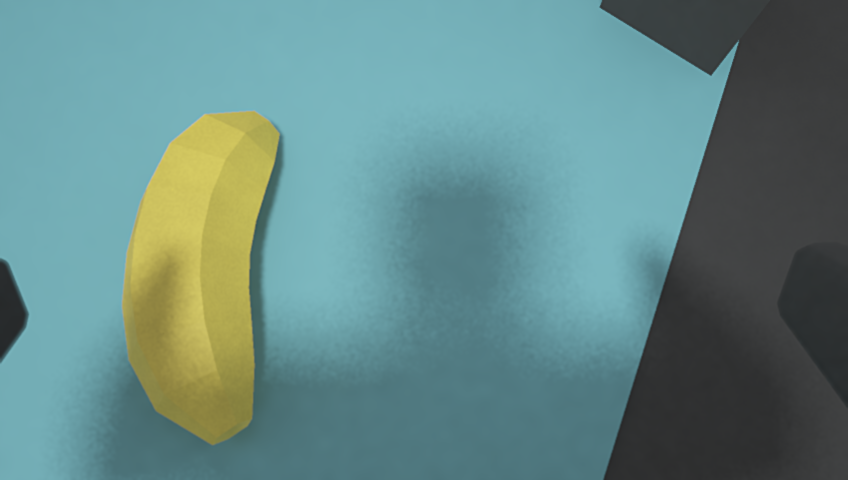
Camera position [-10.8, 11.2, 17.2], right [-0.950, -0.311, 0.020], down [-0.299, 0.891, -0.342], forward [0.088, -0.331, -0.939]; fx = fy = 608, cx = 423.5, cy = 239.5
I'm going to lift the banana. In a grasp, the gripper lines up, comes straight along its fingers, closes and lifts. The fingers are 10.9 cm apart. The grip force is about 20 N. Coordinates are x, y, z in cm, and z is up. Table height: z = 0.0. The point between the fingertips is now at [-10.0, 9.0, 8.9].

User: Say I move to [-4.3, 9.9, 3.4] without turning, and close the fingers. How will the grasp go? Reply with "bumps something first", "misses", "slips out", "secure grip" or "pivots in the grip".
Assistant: misses

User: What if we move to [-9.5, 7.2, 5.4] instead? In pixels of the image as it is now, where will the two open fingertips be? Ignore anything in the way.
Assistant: [146, 247] and [675, 241]

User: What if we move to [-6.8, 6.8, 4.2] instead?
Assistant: [67, 213] and [541, 208]

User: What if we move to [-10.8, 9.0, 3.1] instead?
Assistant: [202, 366] and [674, 358]
